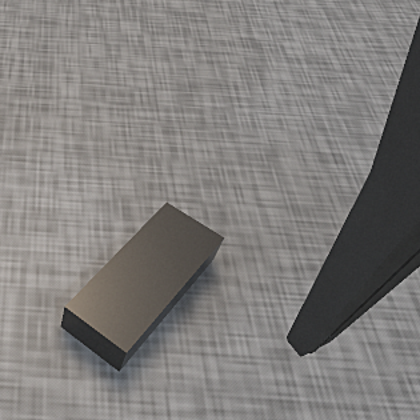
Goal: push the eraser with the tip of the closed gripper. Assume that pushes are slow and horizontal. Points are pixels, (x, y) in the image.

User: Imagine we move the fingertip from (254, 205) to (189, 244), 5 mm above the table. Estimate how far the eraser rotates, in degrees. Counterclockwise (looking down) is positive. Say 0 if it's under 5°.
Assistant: 0
